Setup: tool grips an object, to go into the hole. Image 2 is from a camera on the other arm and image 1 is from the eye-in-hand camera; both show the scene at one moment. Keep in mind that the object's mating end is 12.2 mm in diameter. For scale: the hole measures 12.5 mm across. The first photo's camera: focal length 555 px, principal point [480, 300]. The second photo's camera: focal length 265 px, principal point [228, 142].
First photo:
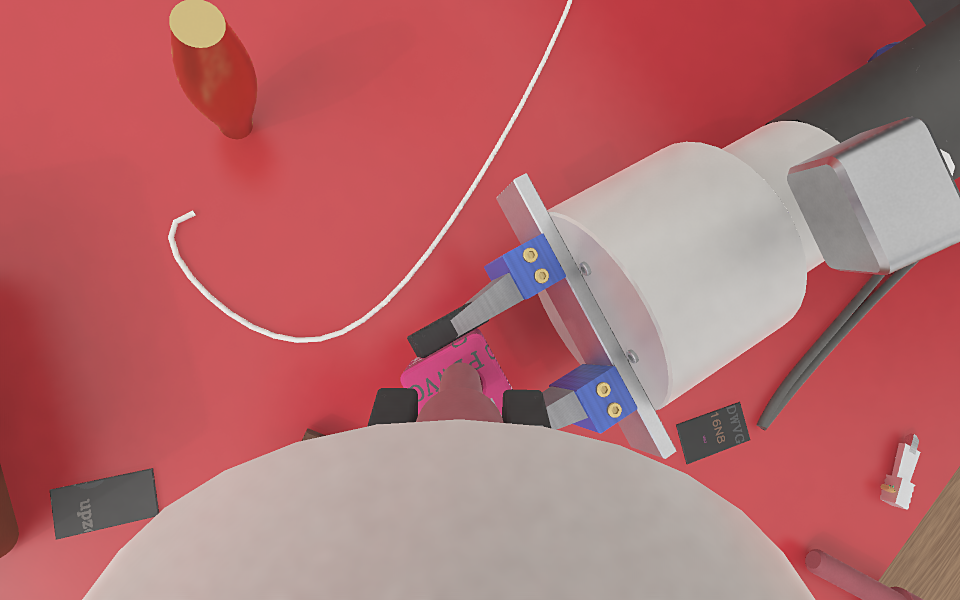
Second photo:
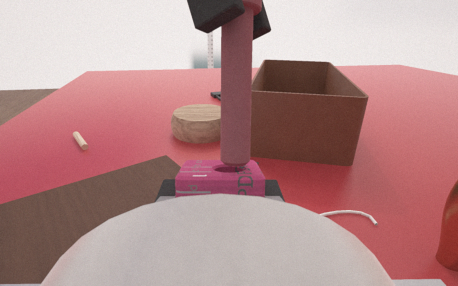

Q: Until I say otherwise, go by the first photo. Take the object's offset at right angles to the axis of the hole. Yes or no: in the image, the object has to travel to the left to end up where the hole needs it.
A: No
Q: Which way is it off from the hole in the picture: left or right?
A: Left
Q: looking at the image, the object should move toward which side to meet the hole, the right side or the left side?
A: the right side
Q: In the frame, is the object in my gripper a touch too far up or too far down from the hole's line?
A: up
